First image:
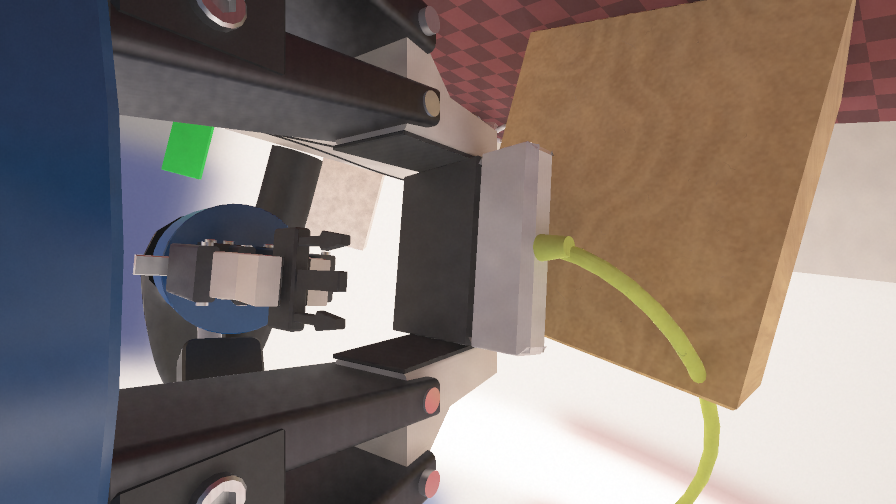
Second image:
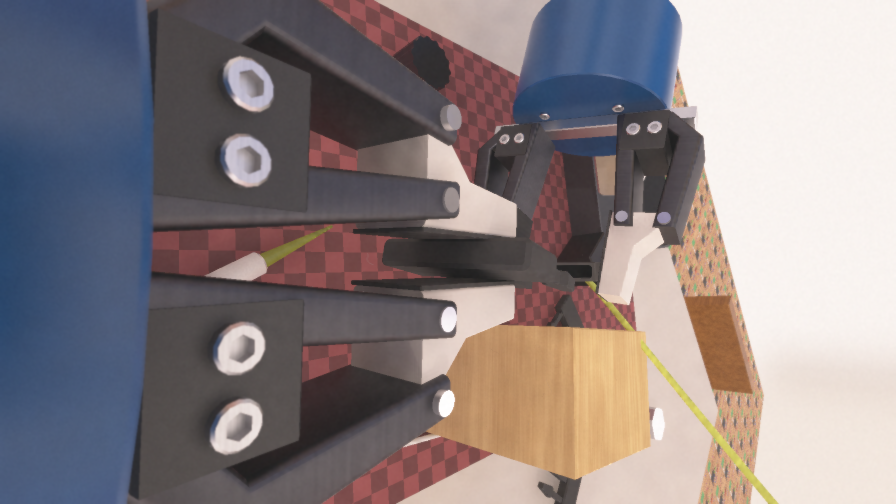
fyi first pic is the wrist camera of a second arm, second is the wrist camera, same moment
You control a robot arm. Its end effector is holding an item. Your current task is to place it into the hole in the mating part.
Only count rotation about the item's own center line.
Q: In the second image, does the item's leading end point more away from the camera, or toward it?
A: away
